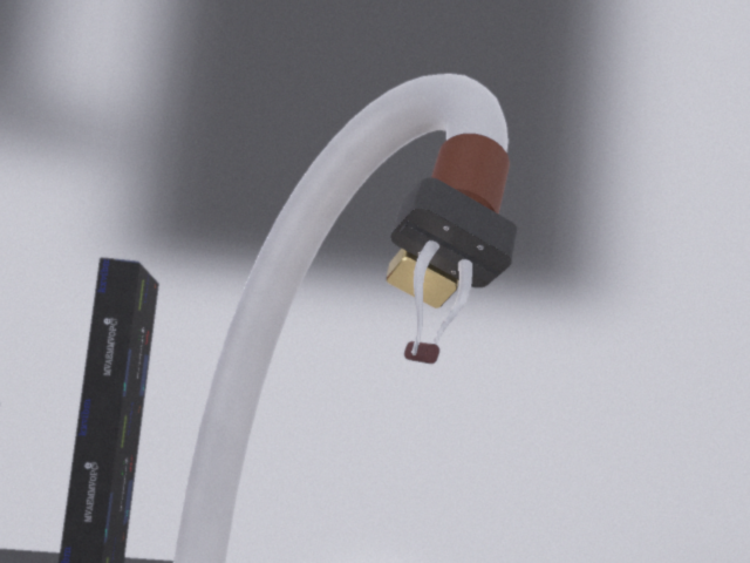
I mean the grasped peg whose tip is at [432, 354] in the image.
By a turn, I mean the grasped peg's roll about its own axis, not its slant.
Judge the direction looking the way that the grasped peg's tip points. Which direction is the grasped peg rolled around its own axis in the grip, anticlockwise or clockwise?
clockwise
